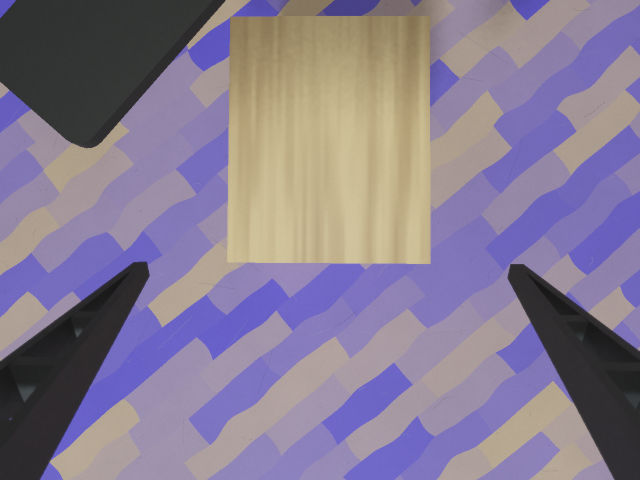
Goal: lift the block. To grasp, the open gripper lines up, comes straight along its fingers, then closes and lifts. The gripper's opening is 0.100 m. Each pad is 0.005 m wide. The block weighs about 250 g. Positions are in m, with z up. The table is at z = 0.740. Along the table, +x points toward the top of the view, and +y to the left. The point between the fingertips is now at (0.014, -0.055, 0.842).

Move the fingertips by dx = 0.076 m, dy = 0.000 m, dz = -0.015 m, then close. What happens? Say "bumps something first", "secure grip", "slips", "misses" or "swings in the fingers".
slips

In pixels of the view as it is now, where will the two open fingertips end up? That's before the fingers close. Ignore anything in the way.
(169, 25) and (486, 25)

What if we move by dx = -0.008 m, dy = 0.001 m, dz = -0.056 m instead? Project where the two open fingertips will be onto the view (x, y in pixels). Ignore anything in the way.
(199, 283) and (452, 285)

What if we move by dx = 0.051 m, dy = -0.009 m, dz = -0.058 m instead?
(226, 138) and (474, 138)

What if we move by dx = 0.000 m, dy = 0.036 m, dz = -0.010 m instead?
(42, 267) and (375, 269)

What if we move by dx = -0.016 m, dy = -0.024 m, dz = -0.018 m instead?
(244, 318) and (563, 321)

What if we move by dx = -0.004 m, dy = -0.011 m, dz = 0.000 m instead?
(185, 282) and (547, 284)

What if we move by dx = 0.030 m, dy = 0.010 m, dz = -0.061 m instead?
(181, 191) and (425, 192)

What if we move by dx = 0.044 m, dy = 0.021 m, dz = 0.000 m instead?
(78, 115) and (432, 115)
